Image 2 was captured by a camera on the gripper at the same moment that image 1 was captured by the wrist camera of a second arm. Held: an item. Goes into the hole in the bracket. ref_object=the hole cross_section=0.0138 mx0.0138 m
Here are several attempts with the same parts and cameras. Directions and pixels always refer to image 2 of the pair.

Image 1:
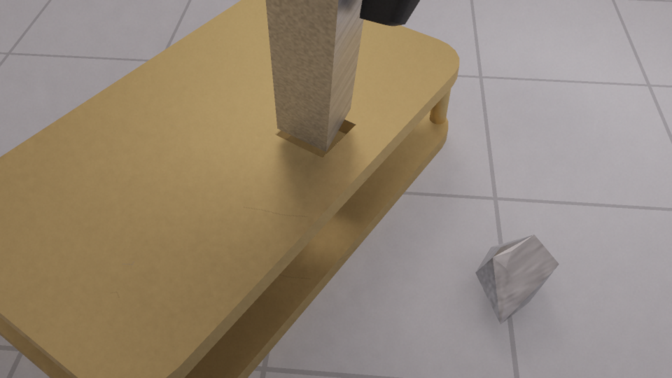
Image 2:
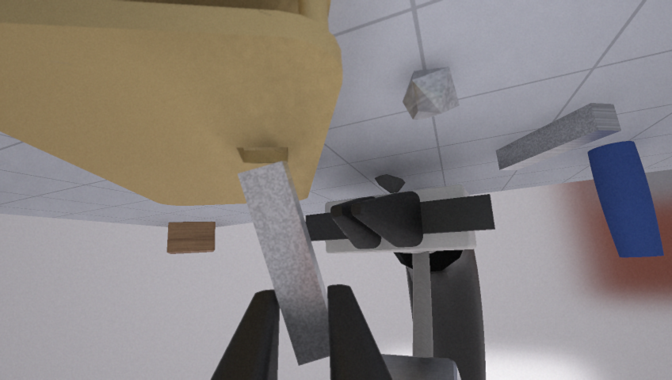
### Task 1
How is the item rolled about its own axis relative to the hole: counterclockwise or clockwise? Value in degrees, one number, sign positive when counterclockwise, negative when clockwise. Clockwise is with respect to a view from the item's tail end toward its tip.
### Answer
9
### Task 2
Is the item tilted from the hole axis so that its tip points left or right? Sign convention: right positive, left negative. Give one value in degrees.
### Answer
-16
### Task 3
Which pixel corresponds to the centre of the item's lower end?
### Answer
(264,167)
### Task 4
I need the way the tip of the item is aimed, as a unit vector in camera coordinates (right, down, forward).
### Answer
[-0.27, -0.96, -0.10]
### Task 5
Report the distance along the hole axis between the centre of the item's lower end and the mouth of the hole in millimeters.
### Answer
3.5 mm

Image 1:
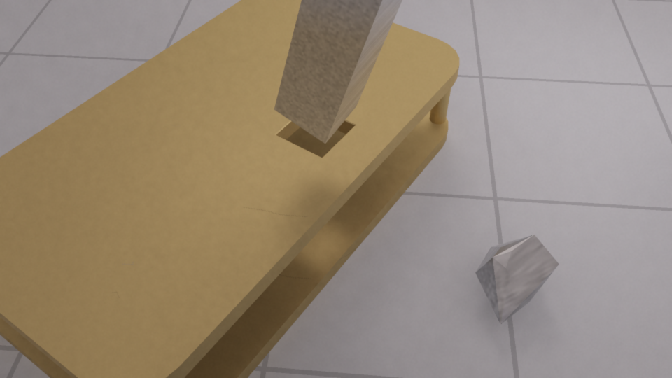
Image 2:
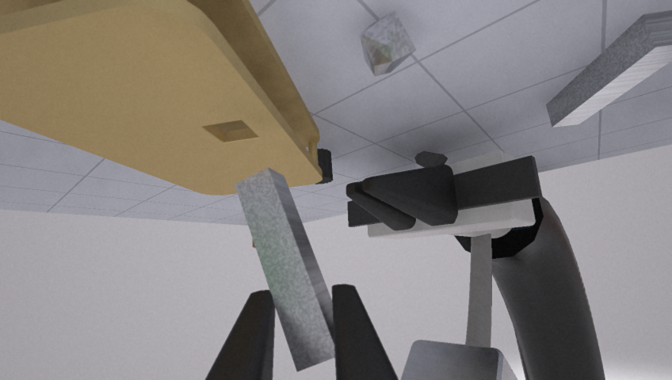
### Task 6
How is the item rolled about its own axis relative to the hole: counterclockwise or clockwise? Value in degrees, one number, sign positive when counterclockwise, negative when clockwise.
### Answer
5
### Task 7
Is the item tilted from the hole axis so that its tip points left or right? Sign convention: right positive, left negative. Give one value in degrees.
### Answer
-17
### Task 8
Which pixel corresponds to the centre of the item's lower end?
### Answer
(260,179)
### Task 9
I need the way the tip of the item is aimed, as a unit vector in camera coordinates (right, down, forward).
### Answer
[-0.38, -0.89, 0.26]
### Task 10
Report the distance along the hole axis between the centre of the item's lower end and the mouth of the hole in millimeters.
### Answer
15.4 mm

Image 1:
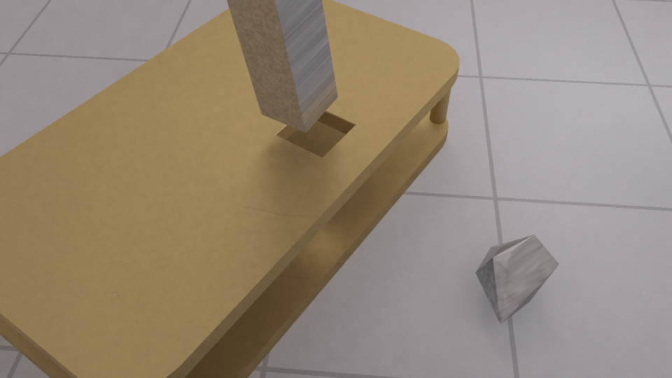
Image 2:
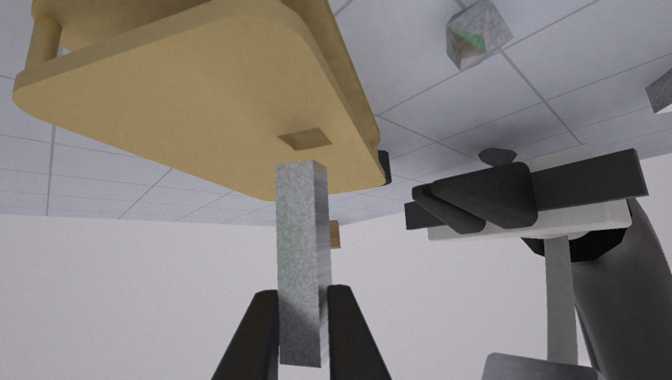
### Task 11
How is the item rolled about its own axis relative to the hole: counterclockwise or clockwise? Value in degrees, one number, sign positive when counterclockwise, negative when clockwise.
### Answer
1
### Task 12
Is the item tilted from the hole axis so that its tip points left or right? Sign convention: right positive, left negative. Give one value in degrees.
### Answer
1
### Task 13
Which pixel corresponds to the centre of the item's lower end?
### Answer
(301,165)
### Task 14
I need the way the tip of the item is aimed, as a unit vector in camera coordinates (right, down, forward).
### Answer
[-0.05, -0.99, 0.12]
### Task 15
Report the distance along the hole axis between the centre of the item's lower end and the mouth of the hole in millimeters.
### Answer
7.6 mm

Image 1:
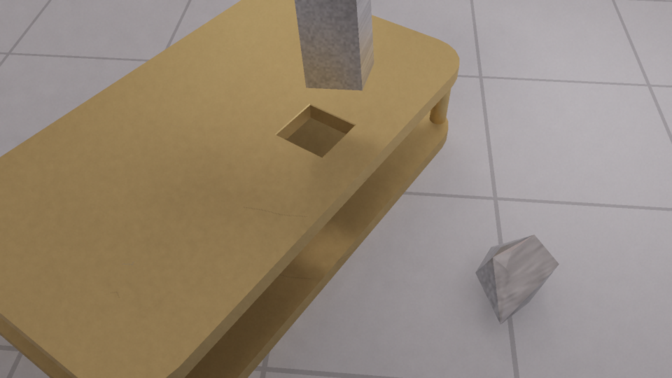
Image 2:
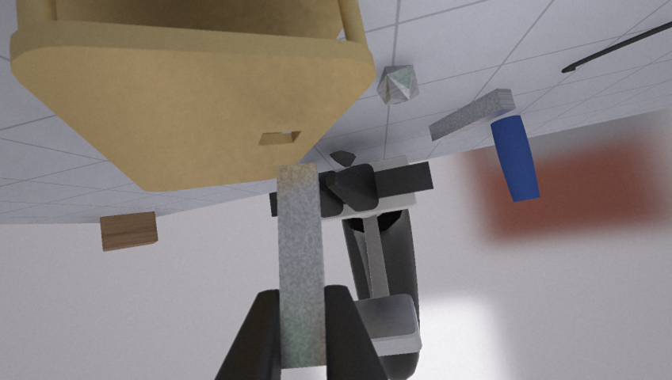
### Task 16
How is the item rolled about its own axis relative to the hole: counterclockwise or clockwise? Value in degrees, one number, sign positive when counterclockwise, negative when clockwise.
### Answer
21
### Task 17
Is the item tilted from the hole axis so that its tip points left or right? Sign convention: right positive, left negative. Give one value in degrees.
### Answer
7
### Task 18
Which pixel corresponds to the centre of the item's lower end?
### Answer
(298,170)
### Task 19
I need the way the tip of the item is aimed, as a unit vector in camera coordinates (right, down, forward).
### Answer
[-0.07, -0.96, 0.25]
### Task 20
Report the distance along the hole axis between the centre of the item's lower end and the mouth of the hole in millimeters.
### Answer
14.0 mm

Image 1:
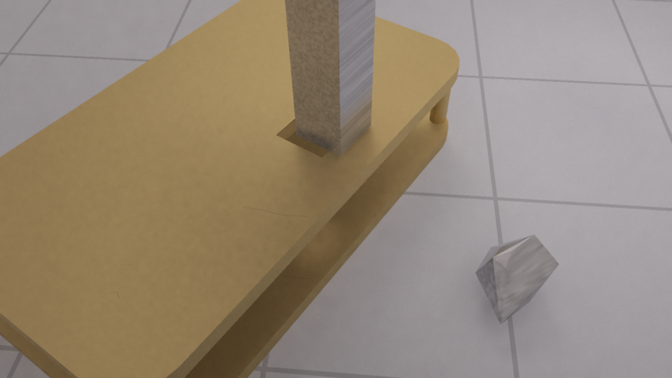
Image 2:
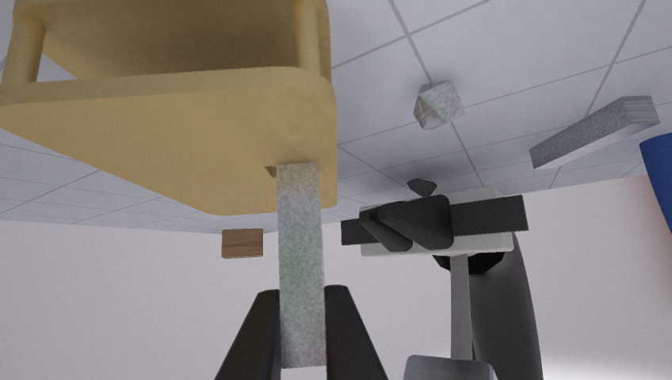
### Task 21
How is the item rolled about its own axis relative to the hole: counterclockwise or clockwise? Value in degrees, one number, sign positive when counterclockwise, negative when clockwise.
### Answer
0
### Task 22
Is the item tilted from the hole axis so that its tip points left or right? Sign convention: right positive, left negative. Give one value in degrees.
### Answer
0
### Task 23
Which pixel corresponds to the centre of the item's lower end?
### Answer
(298,169)
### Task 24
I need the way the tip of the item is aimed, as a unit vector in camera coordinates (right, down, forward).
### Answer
[-0.07, -0.97, 0.23]
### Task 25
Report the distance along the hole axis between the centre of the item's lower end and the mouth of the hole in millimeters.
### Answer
0.3 mm

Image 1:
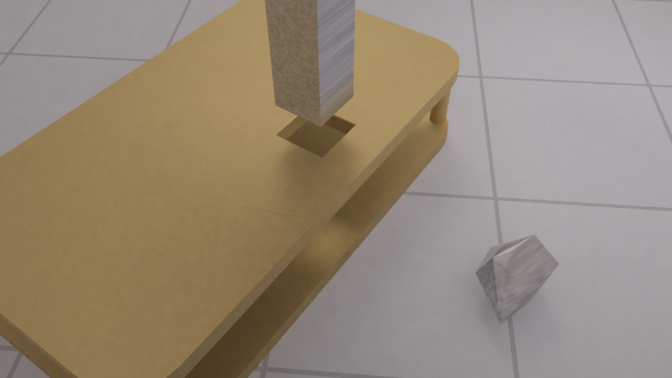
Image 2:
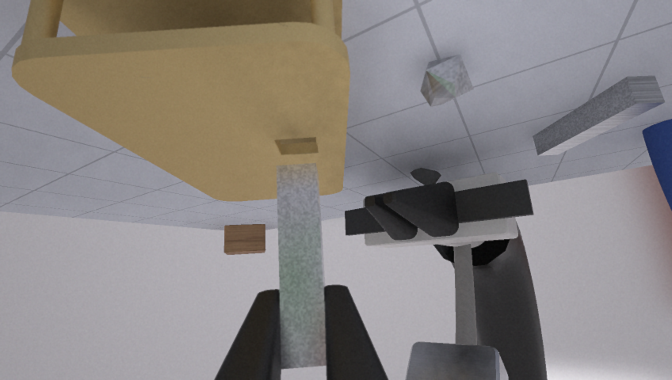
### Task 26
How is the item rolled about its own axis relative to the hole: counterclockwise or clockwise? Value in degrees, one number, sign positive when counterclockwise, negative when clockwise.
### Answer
0
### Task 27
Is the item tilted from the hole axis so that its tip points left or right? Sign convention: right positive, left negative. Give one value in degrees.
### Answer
0
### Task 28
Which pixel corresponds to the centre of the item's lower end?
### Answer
(298,170)
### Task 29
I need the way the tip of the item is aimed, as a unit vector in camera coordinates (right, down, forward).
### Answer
[-0.07, -0.96, 0.25]
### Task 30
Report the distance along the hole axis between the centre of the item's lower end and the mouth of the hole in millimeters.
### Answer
8.9 mm
